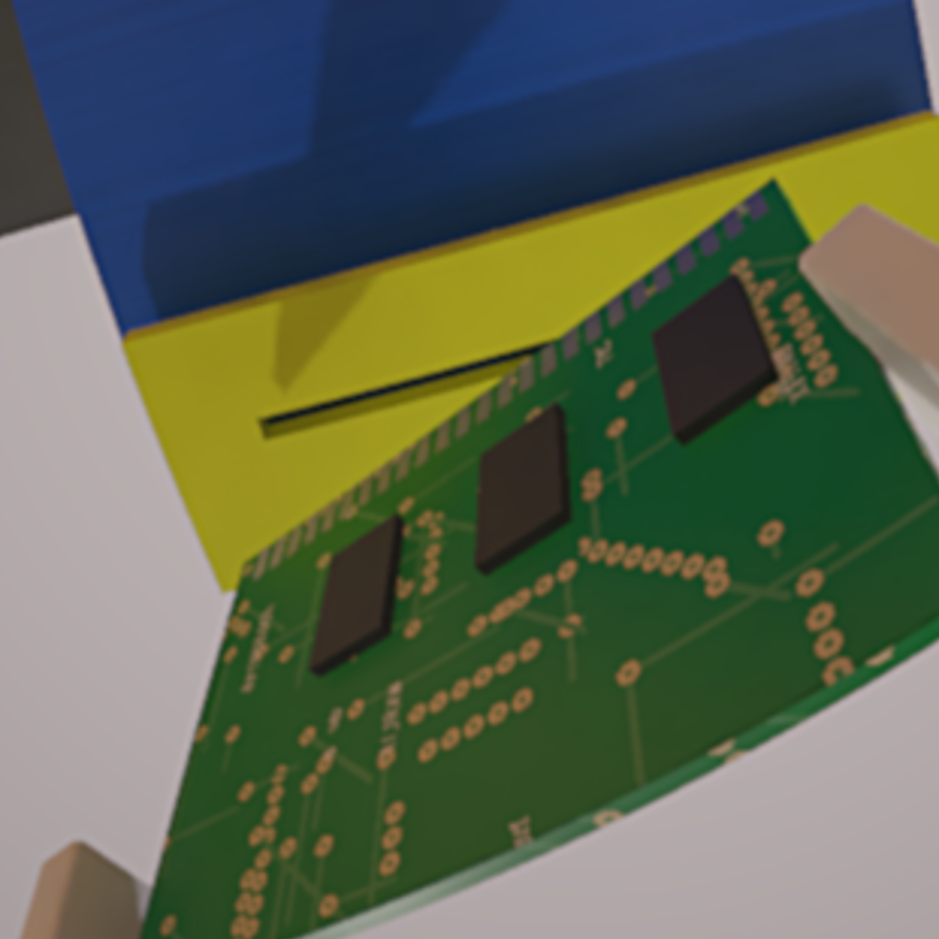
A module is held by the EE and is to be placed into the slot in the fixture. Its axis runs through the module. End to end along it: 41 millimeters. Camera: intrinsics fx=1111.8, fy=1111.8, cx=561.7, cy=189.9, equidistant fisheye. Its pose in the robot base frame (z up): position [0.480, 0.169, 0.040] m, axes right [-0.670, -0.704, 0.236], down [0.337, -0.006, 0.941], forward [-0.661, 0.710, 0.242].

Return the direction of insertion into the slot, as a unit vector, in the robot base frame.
[-0.61, 0.79, 0.00]

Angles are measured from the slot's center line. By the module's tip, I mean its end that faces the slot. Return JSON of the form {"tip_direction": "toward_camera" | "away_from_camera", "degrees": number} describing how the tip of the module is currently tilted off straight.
{"tip_direction": "toward_camera", "degrees": 8}

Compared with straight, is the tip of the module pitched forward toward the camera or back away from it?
The tip is pitched forward toward the camera.

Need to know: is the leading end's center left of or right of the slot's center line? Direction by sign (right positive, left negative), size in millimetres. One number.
-6.7

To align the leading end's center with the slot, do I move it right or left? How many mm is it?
right, 6.7 mm

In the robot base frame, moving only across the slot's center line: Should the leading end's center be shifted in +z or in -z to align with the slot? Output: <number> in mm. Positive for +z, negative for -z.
+2.7

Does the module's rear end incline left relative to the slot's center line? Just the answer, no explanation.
yes

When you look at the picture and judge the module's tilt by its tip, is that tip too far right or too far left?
The tip is too far right.

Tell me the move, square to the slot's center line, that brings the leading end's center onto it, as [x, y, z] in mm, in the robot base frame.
[-5.4, -4.1, 2.7]

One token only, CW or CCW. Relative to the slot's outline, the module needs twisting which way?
CW

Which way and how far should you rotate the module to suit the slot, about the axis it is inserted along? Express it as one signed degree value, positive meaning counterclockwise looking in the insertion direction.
-27°

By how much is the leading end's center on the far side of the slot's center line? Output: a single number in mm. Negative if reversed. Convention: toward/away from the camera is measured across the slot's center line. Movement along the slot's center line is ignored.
-3.0

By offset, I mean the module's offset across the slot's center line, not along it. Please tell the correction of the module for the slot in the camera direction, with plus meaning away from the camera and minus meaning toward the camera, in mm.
+3.0 mm
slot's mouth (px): (559, 349)
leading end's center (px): (487, 400)
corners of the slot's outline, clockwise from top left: (258, 418), (845, 252), (848, 275), (266, 440)
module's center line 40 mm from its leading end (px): (468, 866)
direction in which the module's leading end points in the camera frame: [-0.03, -0.38, 0.93]
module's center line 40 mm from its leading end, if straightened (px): (572, 764)
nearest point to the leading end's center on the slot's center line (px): (584, 407)
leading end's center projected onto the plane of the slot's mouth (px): (474, 342)
